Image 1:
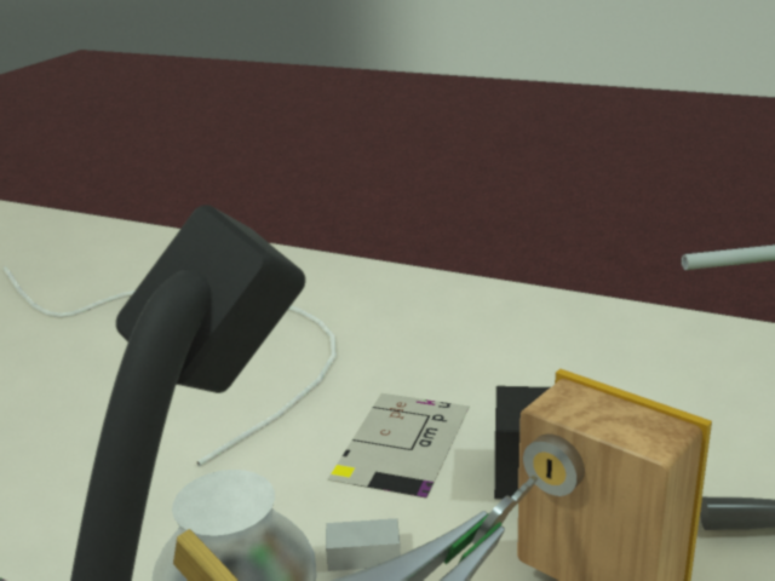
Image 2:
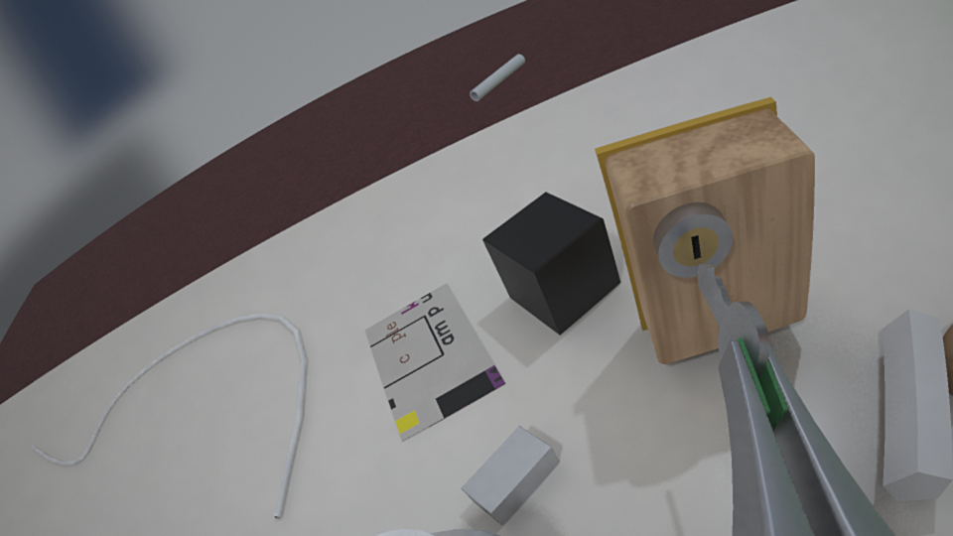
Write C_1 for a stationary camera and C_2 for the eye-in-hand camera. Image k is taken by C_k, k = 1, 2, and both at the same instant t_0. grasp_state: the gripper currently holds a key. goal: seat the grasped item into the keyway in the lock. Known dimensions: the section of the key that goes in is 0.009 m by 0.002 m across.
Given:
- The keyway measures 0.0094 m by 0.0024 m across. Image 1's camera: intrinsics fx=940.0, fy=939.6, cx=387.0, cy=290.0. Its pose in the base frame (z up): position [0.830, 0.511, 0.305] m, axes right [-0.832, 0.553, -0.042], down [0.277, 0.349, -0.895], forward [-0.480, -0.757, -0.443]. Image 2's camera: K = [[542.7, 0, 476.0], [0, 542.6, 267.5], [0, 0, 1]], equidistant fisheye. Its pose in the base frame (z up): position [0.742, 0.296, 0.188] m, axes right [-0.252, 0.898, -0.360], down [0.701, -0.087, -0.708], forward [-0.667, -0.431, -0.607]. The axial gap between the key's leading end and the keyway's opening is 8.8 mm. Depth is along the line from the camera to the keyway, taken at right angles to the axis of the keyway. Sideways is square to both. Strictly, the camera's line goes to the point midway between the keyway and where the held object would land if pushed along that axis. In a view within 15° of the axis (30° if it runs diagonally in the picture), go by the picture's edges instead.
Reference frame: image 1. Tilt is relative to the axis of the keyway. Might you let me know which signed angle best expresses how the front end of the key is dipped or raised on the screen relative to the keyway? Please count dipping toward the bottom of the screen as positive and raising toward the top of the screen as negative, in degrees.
-2°
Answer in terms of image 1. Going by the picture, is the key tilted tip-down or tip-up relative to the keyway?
tip-up
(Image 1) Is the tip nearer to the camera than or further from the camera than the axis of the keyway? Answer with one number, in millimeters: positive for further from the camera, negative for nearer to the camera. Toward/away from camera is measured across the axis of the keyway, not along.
0.7
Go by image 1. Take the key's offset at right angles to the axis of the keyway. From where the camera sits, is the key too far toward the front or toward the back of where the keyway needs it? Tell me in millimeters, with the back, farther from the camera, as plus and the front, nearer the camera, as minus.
+0.7 mm
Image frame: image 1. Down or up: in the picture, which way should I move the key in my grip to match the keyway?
down
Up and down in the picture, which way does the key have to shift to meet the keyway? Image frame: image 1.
Down
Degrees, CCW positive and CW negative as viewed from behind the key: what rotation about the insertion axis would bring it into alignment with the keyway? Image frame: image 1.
21°
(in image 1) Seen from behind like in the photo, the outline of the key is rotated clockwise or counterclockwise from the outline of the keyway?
clockwise
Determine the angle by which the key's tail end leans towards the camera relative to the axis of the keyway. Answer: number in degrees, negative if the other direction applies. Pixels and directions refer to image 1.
1
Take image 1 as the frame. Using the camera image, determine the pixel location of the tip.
(534, 478)
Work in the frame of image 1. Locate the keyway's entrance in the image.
(549, 468)
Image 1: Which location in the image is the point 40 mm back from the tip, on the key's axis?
(480, 536)
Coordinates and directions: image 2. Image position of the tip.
(701, 267)
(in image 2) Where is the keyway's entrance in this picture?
(696, 247)
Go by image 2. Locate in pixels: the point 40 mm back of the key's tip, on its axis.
(756, 371)
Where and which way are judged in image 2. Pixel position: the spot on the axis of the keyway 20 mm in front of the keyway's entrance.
(718, 292)
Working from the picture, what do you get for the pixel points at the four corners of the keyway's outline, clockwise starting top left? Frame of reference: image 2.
(690, 237), (698, 234), (701, 257), (694, 259)
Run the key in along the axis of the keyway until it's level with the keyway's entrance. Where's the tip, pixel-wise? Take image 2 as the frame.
(692, 248)
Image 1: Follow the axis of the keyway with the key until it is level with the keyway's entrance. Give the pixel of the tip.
(546, 467)
